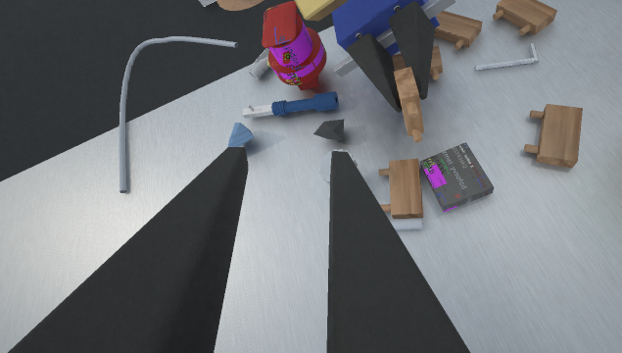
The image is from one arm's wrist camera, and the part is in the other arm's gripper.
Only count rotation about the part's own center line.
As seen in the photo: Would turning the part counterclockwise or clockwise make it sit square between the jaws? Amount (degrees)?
21.8° counterclockwise

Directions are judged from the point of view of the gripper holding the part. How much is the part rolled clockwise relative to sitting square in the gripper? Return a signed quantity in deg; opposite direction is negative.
-21.8

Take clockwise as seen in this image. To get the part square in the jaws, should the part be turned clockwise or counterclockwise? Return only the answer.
Counterclockwise
